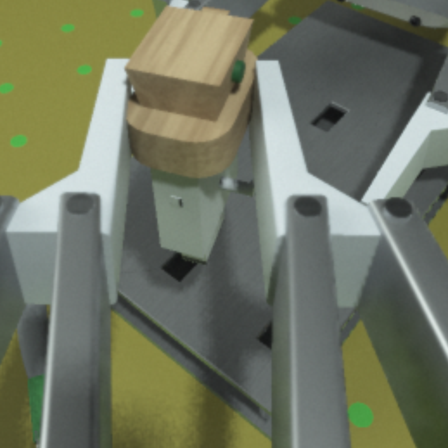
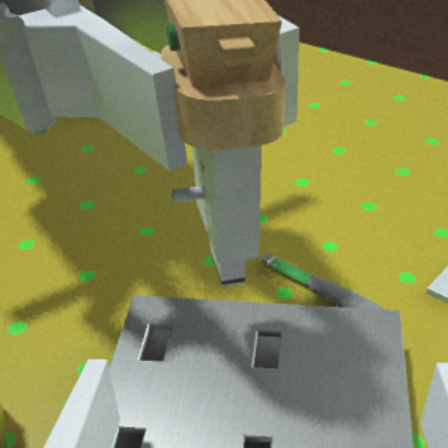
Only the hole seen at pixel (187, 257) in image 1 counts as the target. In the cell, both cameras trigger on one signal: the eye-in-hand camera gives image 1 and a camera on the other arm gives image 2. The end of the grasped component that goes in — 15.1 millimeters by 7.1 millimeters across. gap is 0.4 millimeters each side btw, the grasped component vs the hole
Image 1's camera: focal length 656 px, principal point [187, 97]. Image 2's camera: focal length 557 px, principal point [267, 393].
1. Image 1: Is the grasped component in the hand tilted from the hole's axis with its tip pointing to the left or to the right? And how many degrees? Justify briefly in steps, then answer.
Tip at [203, 241]
50 mm back along its center line: [195, 106]
If it were straight, that would be at [202, 105]
The difference has a component of 7.5 px to the left
At about 4.43 px/mm, that's 7.5 / 4.43 = 1.7 mm
Its rear end leans asin(1.7 / 50) = 2° that way, so its tip points to the right
Answer: 2° right
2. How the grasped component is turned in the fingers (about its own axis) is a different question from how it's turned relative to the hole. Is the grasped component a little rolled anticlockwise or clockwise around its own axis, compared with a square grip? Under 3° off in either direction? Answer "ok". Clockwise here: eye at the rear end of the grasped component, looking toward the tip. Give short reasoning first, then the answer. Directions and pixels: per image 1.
Across its tip, its midline runs from [192, 238] to [215, 244]
Square in the fingers, that would run from [191, 241] to [215, 241]
So it's rolled about 20° clockwise
Answer: Clockwise
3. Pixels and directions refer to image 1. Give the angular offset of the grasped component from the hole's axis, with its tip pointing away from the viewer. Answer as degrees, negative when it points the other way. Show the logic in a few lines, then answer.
If it were straight, the grasped component would be seen about 37° from end-on
It's seen about 37° from end-on
Its rear end leans 37 - 37 = 0°
Answer: 0
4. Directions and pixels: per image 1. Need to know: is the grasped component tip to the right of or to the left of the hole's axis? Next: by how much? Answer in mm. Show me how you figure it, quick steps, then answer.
Tip at [203, 241], hole at [187, 257]
Gap along the axis ≈ 26.4 mm
Pushed straight in, it lands at [203, 294]
Its miss has a component of 16.0 px to the right
Scale that way ≈ 3.23 px/mm
Offset = 16.0 / 3.23 = 5.0 mm
Answer: 5.0 mm right
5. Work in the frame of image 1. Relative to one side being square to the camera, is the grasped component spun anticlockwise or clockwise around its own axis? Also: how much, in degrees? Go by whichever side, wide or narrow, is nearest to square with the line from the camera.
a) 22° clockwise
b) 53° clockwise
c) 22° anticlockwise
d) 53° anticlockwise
a
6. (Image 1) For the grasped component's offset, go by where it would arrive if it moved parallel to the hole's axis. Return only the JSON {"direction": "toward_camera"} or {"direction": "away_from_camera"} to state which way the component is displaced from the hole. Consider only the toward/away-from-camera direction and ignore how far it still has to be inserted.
{"direction": "toward_camera"}
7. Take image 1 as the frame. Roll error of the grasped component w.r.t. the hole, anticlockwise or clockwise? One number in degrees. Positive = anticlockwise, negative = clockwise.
+20
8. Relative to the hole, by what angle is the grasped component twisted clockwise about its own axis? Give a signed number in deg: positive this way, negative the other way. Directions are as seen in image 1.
-20
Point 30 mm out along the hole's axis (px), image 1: [184, 195]
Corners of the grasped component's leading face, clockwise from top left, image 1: [200, 218], [223, 224], [206, 265], [182, 259]
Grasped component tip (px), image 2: [227, 269]
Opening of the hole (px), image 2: [267, 349]
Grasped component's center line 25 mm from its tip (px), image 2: [225, 193]
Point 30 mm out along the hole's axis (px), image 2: [267, 277]
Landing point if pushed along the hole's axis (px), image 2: [231, 331]
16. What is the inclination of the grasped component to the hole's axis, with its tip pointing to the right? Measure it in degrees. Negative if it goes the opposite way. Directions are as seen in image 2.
-1
